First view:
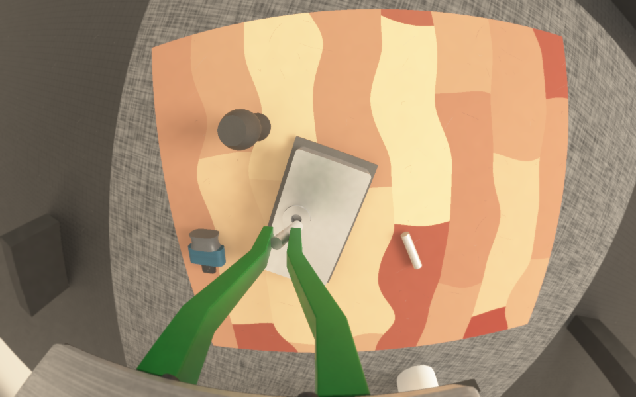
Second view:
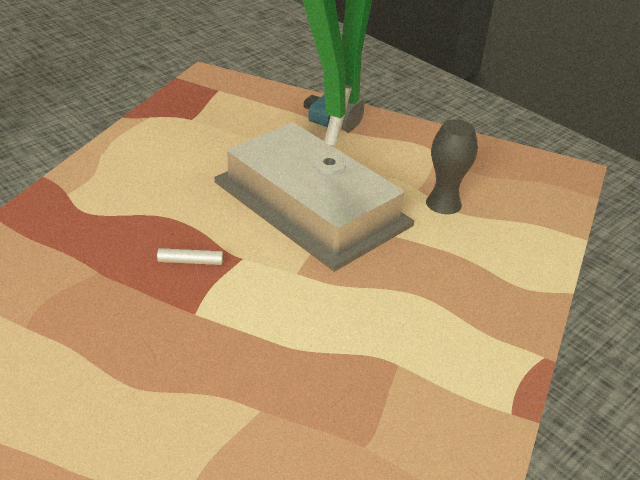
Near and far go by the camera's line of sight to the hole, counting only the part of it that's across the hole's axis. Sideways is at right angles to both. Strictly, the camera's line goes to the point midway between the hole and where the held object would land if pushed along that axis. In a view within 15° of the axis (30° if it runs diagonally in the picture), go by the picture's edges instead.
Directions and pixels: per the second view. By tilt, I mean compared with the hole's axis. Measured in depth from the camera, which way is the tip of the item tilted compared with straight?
Toward the camera

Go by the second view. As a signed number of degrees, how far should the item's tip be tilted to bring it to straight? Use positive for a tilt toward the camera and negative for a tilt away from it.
-9°

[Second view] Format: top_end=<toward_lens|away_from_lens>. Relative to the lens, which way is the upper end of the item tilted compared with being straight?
top_end=away_from_lens

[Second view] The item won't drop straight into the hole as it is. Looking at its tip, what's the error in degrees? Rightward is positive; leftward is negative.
-10°

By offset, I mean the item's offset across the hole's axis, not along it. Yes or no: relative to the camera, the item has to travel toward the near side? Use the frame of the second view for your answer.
No

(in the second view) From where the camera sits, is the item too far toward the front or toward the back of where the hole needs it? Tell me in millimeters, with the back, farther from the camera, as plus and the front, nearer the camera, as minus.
-3 mm

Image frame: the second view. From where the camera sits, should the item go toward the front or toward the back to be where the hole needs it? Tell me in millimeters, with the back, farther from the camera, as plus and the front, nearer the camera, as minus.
+3 mm
